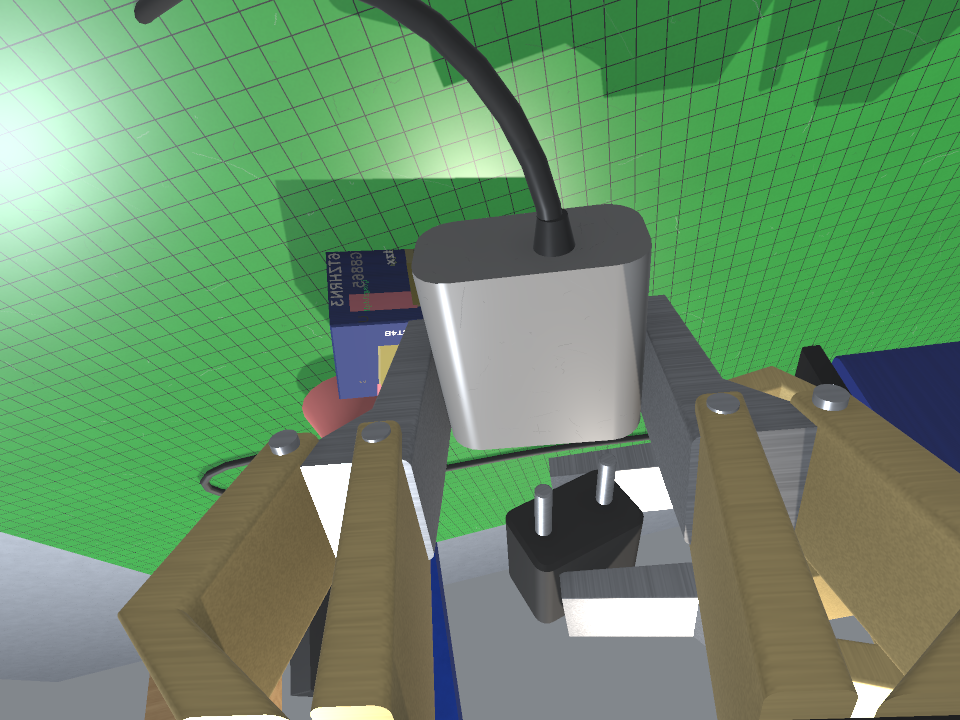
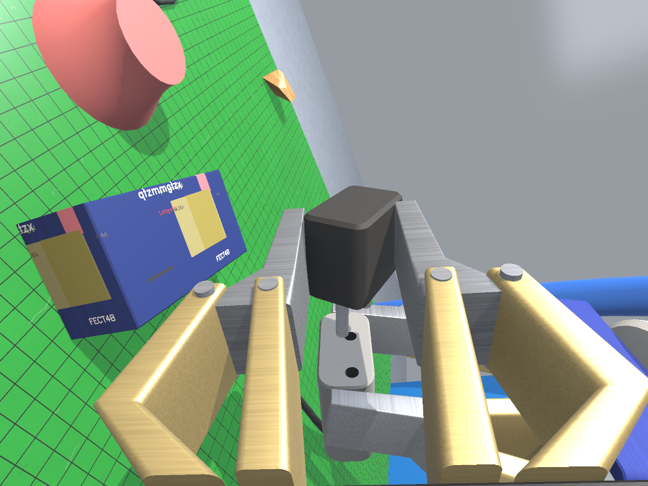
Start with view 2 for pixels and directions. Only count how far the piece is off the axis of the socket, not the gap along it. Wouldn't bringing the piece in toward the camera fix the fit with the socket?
No
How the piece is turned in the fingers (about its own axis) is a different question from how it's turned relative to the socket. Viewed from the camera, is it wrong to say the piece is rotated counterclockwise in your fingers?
Yes
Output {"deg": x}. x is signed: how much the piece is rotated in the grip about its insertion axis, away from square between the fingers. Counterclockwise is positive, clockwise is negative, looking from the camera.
{"deg": -28}
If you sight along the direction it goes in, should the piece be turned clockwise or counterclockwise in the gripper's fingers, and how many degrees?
Counterclockwise, 28 degrees
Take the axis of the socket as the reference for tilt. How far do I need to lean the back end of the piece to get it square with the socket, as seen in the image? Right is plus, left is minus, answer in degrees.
-2°
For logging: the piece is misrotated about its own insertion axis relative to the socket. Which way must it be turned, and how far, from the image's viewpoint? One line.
counterclockwise 28 degrees
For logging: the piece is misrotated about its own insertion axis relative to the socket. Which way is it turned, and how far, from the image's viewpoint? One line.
clockwise 28 degrees
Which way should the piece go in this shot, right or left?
It should go left.
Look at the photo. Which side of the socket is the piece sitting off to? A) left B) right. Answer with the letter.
B
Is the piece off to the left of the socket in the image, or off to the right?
It's off to the right.
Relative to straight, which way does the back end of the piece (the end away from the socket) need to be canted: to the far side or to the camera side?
Camera side
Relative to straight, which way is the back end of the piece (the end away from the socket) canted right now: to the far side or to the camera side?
Far side
